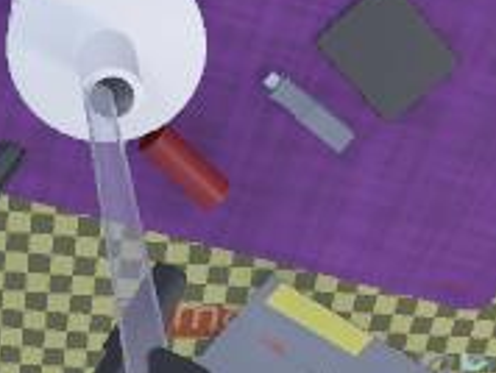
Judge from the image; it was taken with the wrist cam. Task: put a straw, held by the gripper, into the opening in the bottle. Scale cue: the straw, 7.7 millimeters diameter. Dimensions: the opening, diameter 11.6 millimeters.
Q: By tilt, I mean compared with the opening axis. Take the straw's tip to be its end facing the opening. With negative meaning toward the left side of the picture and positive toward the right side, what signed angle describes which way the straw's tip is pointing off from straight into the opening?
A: -2°
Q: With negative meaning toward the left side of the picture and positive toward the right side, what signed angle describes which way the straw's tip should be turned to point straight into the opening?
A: +2°
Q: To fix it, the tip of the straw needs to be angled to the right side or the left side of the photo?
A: It needs to be angled to the right side.
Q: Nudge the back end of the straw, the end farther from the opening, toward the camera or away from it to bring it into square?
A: Toward the camera
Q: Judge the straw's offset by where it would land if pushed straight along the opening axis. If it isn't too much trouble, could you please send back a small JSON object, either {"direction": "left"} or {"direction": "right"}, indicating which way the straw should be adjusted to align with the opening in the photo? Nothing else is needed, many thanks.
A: {"direction": "right"}
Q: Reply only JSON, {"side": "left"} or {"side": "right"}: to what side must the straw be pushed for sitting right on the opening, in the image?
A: {"side": "right"}
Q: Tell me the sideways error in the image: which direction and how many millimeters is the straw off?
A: Left, 3.6 mm
